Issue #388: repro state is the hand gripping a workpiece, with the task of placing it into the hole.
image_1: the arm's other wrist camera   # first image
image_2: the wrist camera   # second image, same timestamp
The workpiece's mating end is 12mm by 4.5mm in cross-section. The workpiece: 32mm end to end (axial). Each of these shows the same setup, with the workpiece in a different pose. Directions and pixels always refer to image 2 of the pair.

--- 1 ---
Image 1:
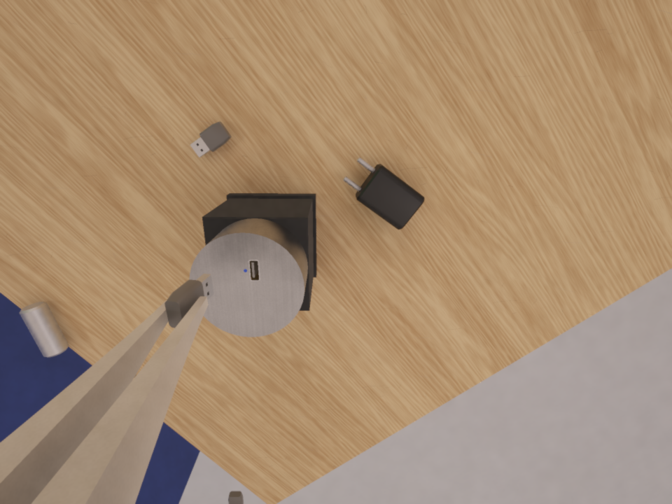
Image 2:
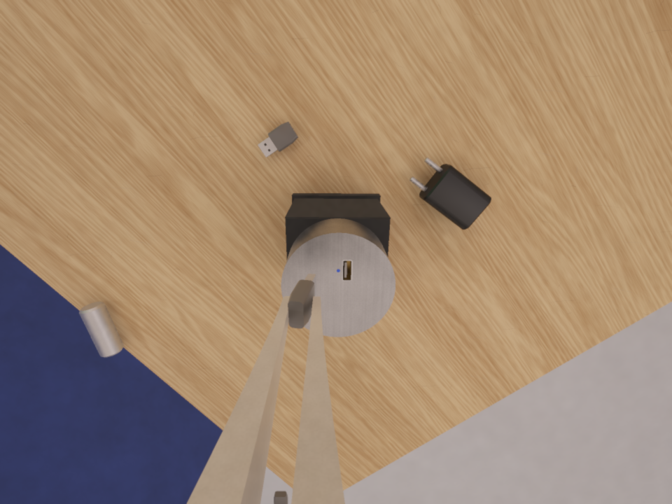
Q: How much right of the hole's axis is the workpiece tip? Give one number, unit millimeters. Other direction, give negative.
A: -20

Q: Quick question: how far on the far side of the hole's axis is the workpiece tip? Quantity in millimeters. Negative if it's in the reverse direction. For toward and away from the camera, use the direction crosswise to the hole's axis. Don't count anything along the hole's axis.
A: -1

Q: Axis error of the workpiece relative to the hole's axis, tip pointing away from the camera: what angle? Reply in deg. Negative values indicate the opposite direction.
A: -3

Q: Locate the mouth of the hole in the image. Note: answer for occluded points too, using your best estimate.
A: (347, 270)

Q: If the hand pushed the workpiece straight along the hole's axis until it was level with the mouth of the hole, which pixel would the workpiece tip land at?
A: (314, 268)

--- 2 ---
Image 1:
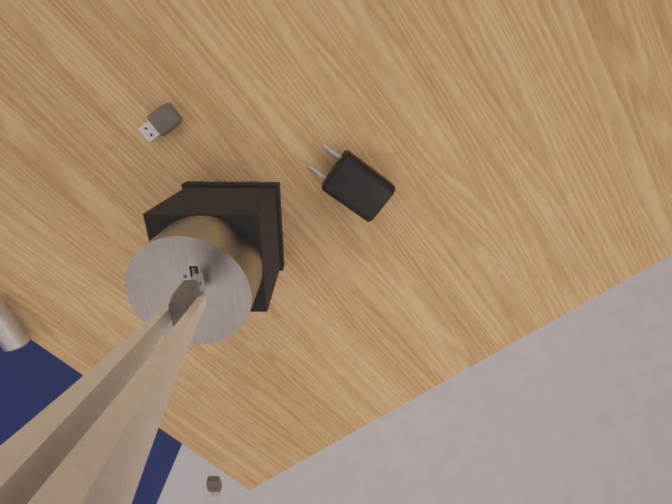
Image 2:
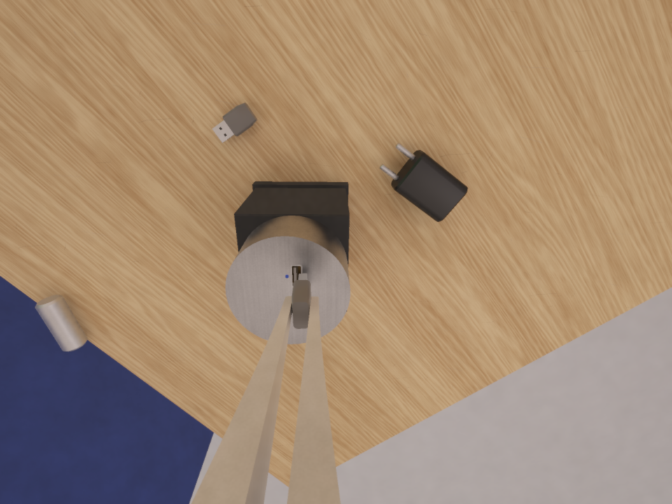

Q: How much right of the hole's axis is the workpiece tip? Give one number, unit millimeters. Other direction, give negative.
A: +4

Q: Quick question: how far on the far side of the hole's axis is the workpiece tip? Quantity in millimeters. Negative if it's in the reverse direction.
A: +1

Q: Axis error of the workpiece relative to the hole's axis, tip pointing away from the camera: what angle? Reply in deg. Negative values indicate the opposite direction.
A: +2

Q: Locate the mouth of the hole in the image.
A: (296, 276)

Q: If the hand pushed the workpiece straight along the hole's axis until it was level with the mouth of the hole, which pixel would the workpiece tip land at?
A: (304, 279)

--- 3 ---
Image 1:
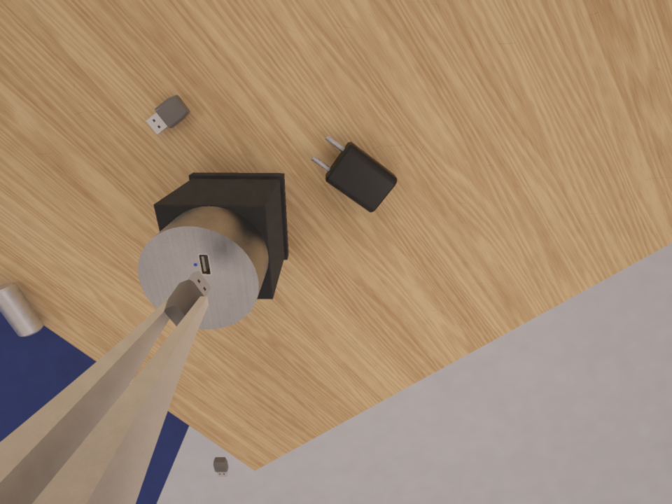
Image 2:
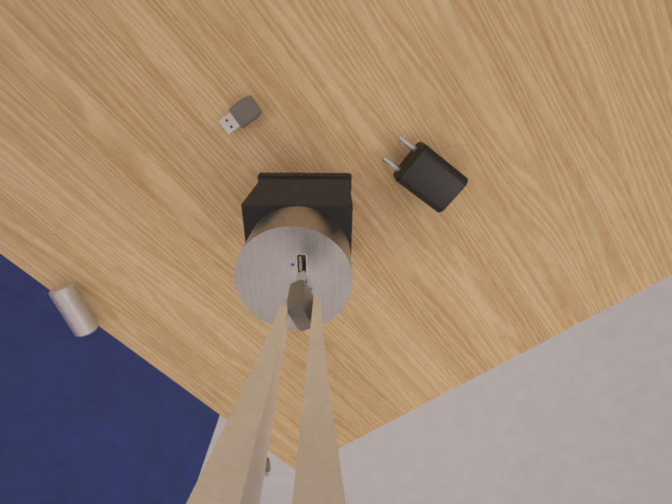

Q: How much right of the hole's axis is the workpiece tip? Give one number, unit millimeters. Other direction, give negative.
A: +3

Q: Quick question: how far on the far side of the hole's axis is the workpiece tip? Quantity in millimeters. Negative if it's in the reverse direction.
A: +1

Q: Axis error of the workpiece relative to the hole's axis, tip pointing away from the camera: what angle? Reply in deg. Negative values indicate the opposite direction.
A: -3

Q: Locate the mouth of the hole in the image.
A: (301, 264)

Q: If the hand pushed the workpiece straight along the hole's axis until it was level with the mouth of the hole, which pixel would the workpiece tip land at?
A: (307, 267)

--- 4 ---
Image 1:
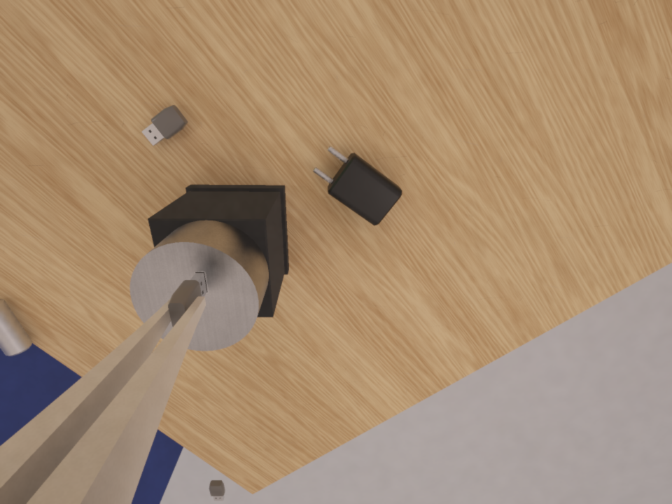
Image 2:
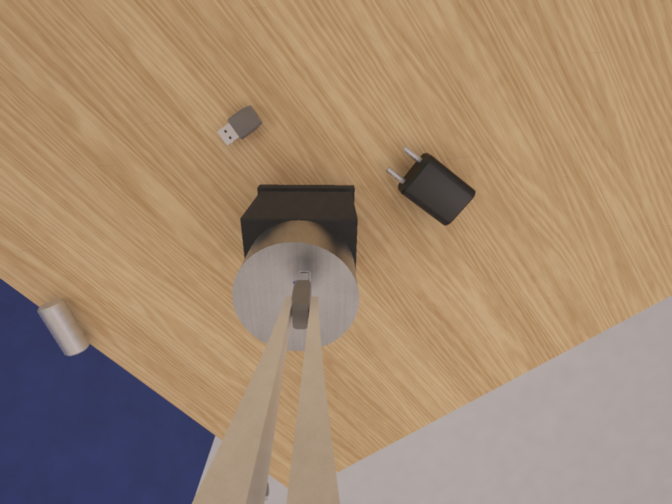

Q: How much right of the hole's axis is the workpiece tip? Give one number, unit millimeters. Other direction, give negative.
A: 0

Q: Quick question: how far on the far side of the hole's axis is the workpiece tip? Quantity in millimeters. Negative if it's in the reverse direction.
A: 0

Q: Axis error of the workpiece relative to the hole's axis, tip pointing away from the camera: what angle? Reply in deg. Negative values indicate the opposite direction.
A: 0

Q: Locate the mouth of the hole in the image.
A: (304, 282)

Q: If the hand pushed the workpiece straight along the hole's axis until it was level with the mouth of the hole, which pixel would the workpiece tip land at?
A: (304, 282)

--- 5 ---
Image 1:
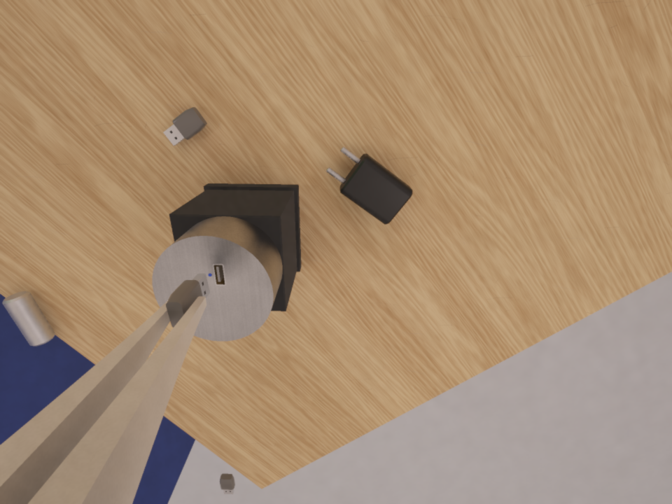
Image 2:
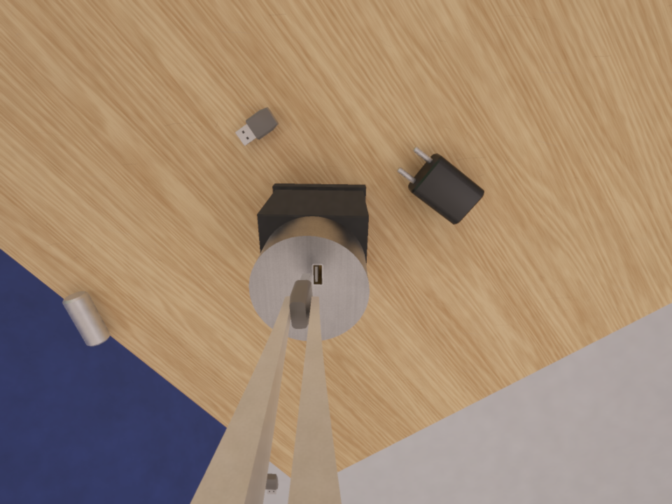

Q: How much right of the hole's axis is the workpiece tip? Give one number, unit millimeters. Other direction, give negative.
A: -5

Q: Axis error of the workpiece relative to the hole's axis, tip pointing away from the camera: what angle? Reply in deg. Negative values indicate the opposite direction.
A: 0

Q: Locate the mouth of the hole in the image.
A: (317, 274)

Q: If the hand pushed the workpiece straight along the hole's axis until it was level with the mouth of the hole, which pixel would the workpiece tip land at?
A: (309, 274)

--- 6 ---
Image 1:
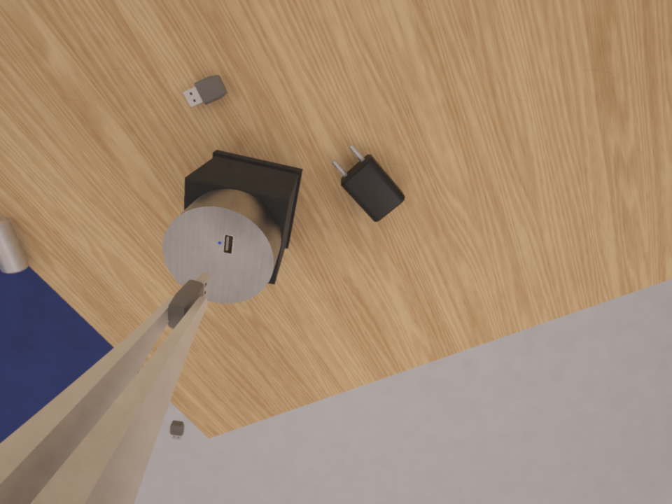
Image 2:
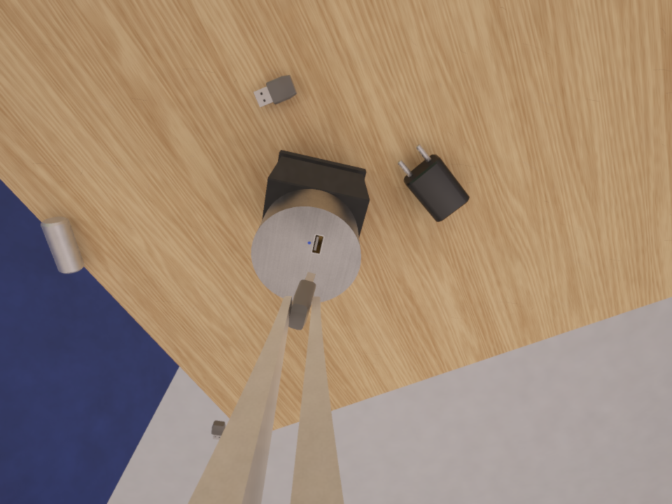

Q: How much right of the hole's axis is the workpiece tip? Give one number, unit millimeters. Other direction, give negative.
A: -2

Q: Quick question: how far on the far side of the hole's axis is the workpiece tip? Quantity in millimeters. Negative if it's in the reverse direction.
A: +5

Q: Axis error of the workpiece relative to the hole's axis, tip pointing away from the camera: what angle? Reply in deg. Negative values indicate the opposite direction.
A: +1

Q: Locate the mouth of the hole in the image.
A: (317, 244)

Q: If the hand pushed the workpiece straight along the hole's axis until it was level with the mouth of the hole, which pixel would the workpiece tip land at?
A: (313, 251)
